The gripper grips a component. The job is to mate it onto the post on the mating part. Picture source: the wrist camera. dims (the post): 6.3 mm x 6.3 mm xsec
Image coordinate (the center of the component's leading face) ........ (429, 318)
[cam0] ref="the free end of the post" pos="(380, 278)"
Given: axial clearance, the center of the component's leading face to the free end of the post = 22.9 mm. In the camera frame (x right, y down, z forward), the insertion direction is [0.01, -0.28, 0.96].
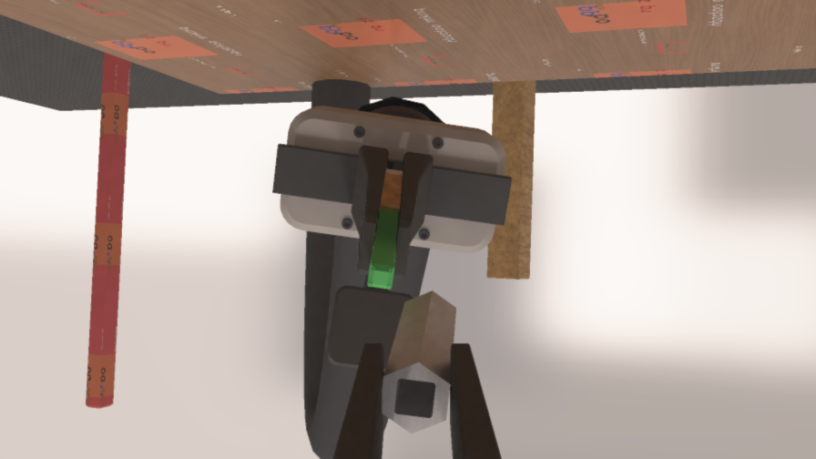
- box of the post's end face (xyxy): [369, 267, 392, 288]
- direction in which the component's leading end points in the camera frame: [0.08, -0.21, 0.97]
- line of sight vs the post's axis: 20.0 degrees
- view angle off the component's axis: 18.7 degrees
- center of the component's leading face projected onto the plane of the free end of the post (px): (428, 283)

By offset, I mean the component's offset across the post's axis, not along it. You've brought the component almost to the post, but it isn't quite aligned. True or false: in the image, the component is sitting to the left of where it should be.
False

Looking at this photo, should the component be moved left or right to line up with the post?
It should be moved left.

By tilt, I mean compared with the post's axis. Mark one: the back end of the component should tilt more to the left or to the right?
right

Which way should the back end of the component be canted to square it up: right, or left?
It should be canted right.

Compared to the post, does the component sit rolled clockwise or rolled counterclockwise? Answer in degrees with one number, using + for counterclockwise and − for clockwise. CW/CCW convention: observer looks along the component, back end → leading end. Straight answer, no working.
+2.9

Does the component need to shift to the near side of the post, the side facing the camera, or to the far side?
near

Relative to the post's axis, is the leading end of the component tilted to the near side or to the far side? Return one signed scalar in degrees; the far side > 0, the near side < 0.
+4.0
